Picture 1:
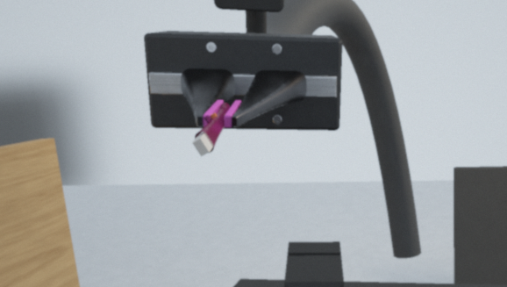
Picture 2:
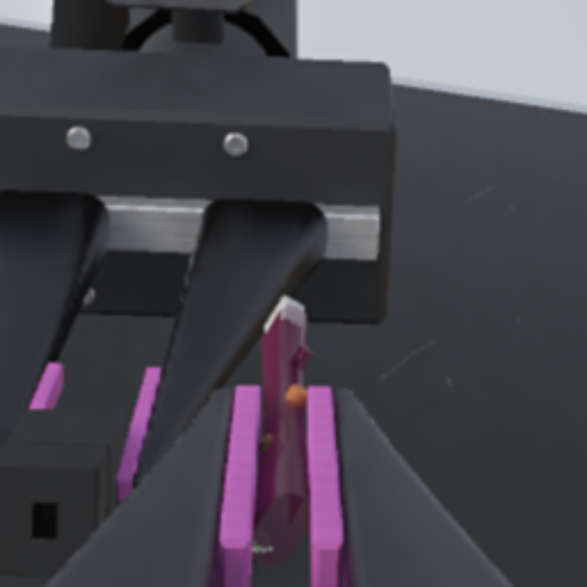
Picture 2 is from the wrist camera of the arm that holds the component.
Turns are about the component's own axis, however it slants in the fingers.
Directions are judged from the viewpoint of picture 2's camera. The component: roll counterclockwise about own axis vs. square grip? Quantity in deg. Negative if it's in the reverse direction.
-30

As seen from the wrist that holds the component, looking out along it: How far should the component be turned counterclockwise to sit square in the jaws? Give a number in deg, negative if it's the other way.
30

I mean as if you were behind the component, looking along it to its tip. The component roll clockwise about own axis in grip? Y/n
yes
